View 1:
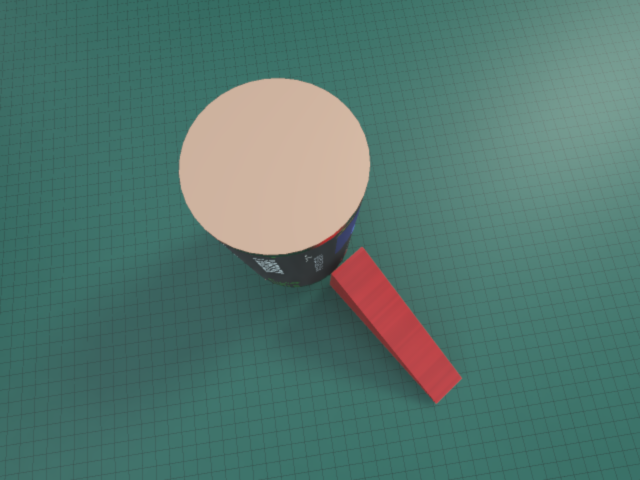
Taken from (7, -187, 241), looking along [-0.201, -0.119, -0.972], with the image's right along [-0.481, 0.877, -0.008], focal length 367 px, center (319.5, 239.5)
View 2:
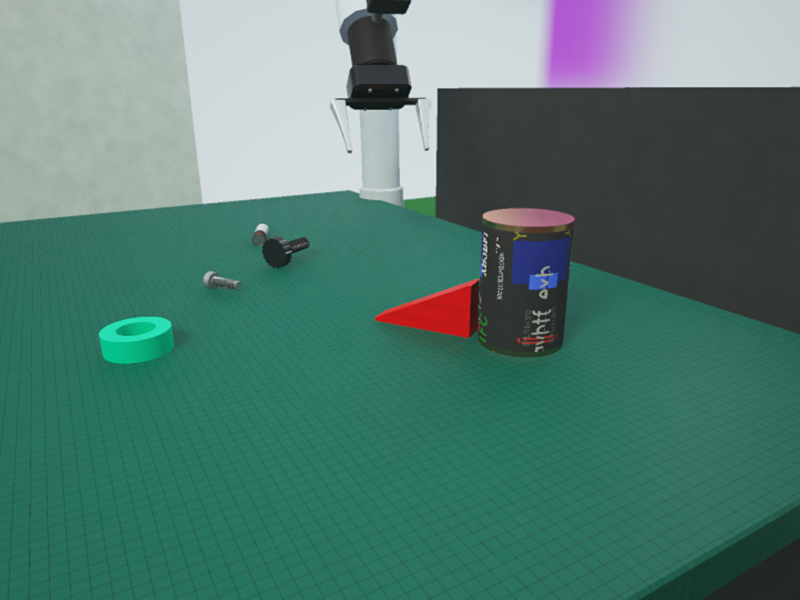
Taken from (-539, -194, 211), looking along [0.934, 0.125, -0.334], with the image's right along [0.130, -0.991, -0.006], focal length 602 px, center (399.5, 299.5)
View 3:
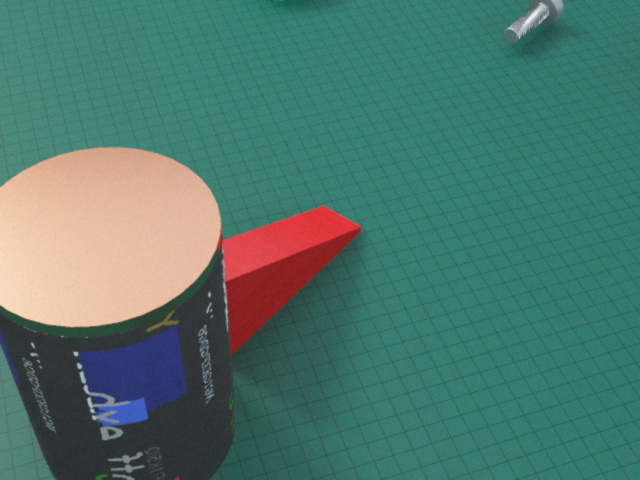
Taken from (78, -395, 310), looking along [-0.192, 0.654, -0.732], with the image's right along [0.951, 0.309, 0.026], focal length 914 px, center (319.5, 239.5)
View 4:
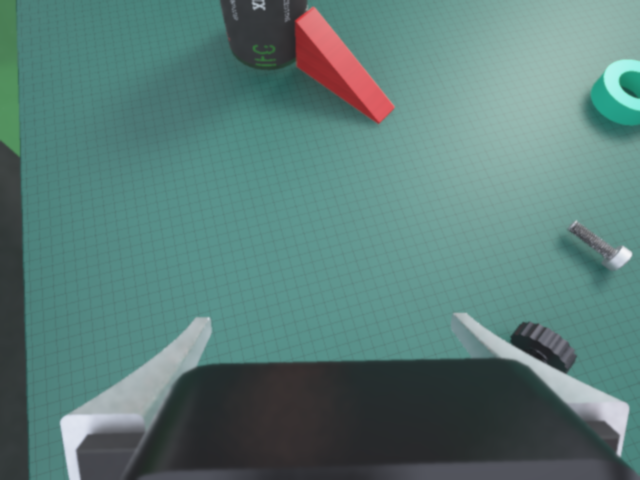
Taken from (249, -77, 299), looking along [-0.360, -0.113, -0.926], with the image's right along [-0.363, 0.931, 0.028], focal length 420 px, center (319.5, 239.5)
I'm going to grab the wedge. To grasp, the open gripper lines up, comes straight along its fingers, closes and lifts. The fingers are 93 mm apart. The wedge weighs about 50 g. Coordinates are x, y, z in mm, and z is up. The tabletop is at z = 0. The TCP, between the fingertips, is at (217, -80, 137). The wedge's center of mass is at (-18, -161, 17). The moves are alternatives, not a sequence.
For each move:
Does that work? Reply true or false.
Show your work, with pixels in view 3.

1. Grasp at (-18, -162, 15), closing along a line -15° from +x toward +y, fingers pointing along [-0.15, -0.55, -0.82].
Open fingertips: (169, 235) and (349, 329)
Their height above the table: 15 mm
Way in: clear.
The fingers overlap it by 18 mm from their tips.
Width at the pads: 22 mm
Once gripped, the pads press on it head-on.
Weight: about 50 g
Center of mass: (255, 275)
The pads can hold that.
Answer: true

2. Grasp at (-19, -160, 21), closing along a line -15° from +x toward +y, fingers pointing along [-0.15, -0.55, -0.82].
Open fingertips: (169, 223) and (349, 316)
Their height above the table: 21 mm
Way in: clear.
The fingers overlap it by 12 mm from their tips.
Width at the pads: 22 mm
Once gripped, the pads press on it head-on.
Weight: about 50 g
Center of mass: (255, 275)
The pads can hold that.
Answer: true
